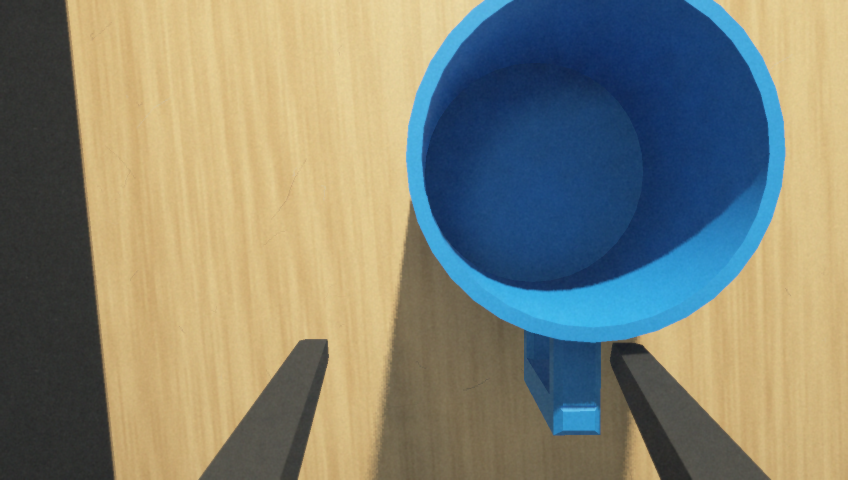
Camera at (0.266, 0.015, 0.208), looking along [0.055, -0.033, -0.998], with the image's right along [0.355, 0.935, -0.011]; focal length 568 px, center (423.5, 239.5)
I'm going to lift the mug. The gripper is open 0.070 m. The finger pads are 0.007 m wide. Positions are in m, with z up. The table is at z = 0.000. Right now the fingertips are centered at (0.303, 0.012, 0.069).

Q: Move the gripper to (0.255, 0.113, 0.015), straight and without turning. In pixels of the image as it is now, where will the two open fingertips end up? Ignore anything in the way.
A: (588, 68) and (800, 70)

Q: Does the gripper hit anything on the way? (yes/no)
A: yes
